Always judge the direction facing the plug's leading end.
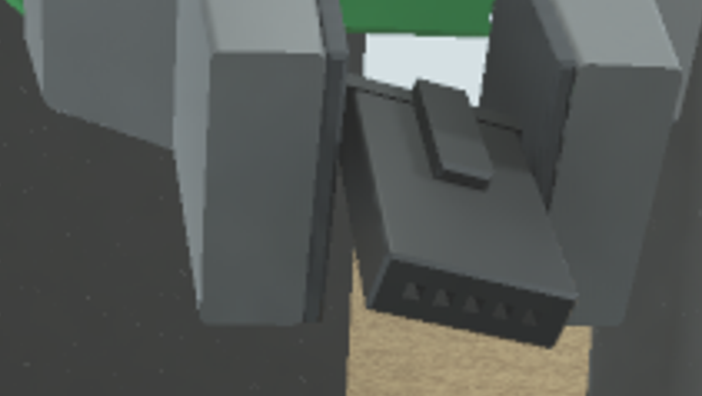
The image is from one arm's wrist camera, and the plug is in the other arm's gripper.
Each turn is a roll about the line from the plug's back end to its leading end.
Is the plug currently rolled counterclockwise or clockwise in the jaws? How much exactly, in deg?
14° clockwise
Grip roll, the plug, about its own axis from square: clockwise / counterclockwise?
clockwise
